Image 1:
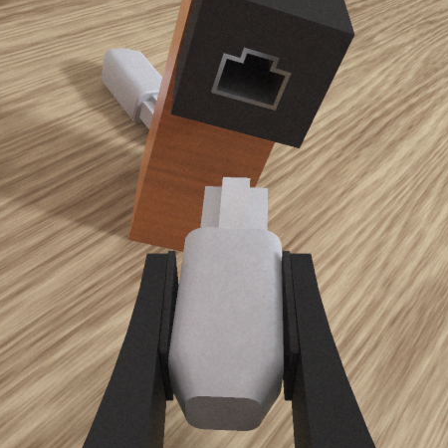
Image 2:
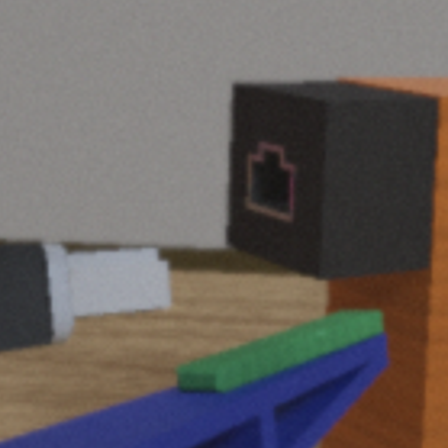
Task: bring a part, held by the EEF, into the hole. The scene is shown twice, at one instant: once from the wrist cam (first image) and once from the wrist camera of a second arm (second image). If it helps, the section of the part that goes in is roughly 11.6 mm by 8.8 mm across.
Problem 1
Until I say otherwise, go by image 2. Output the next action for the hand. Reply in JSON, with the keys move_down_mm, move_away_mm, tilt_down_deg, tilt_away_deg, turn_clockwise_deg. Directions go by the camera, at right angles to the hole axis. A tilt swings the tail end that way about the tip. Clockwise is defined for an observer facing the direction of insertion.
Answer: {"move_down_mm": -13.5, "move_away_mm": -1.7, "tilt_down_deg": 1, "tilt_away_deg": -3, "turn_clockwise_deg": 17}
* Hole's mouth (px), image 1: [250, 82]
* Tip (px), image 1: [236, 199]
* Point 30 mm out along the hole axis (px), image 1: [255, 179]
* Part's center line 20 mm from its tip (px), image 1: [231, 276]
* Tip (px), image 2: [154, 287]
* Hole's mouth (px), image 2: [270, 186]
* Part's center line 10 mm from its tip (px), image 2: [87, 293]
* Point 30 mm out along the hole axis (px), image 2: [85, 198]
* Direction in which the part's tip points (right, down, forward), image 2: [0.81, -0.01, 0.59]
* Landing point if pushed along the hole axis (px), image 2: [270, 275]
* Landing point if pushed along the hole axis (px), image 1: [235, 139]
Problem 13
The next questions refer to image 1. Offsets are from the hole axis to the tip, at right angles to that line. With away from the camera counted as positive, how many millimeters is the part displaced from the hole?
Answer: 13 mm
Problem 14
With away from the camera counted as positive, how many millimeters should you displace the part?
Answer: -13 mm
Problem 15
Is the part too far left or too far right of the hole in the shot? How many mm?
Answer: Left, 3 mm
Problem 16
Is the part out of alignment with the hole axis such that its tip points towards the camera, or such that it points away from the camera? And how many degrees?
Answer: 1° away
